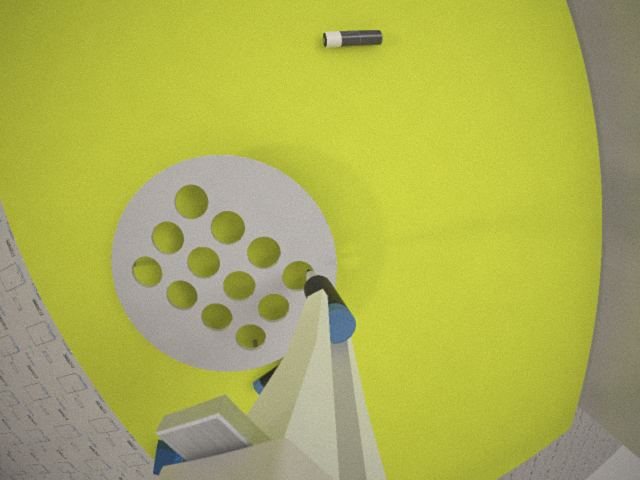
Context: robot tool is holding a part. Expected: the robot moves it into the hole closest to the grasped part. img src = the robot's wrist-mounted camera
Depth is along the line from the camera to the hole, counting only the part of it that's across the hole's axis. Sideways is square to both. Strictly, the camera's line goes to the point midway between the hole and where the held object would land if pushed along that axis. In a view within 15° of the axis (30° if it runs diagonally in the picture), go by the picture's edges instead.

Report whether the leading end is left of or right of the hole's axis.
right
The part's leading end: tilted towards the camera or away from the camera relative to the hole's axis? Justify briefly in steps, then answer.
If it were straight, the part would be seen about 22° from end-on
It's seen about 18° from end-on
Its tail end leans 22 - 18 = 4° towards the camera, so its leading end points away from the camera
Answer: away
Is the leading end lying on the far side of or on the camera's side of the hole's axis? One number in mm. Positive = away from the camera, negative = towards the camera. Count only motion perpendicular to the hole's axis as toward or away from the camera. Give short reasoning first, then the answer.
Leading end at (308, 270), hole at (298, 276)
Gap along the axis ≈ 9.1 mm
Pushed straight in, it lands at (306, 266)
Its miss has a component of 6.1 px towards the camera
Scale that way ≈ 1.16 px/mm
Offset = 6.1 / 1.16 = 5.3 mm
Answer: -5.3
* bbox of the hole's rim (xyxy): [282, 261, 314, 291]
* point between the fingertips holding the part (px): (328, 311)
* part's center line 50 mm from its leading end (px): (319, 291)
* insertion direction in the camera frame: [-0.20, -0.25, 0.95]
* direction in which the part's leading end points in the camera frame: [-0.17, -0.19, 0.97]
